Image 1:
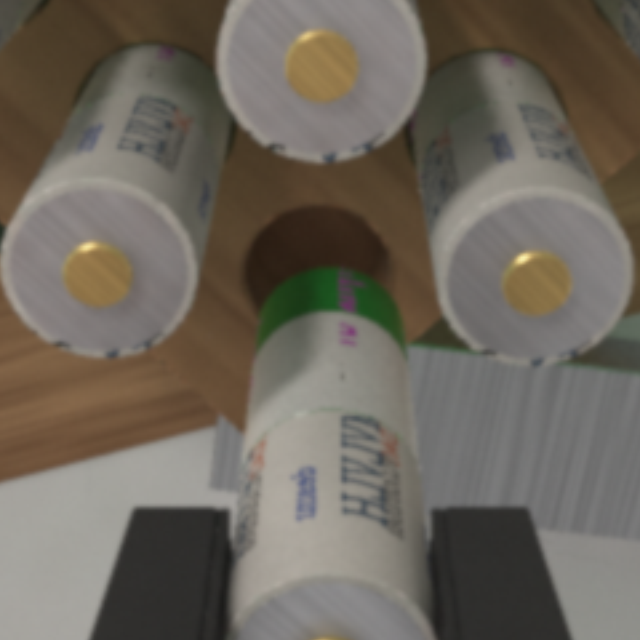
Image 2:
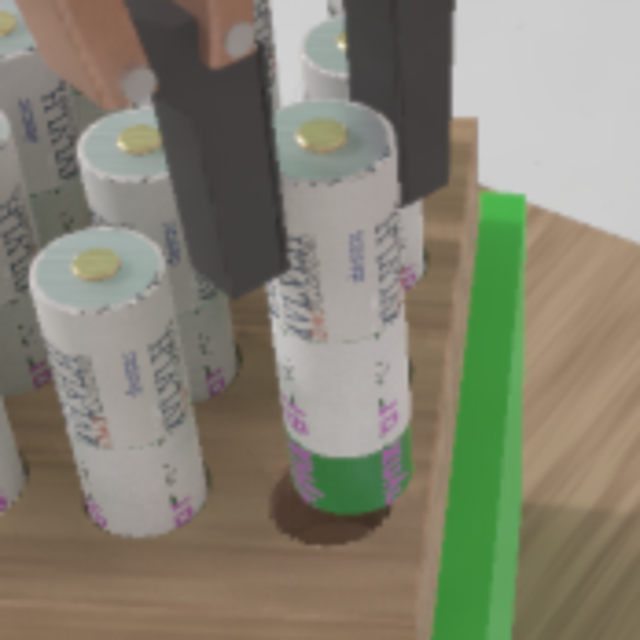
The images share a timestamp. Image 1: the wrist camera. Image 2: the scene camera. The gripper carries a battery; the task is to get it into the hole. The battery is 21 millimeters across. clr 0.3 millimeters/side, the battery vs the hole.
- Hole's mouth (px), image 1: x=317, y=275
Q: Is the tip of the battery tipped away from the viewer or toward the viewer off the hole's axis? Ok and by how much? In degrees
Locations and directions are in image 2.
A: 0.0 degrees
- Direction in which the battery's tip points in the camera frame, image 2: [-0.03, 0.68, 0.74]
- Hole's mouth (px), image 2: x=330, y=497
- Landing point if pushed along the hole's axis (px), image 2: x=355, y=507
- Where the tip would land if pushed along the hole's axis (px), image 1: x=330, y=304
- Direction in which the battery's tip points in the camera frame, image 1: [0.00, -0.39, 0.92]
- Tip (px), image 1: x=330, y=333
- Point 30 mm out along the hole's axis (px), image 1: x=315, y=373
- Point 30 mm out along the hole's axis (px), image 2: x=317, y=376
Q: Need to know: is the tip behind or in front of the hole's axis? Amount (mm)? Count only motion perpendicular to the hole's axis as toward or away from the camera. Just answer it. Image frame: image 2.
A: 3 mm in front
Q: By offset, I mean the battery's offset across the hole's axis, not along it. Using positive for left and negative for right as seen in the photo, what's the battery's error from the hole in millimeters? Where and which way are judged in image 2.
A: -4 mm
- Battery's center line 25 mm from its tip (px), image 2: x=343, y=366
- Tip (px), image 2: x=352, y=470
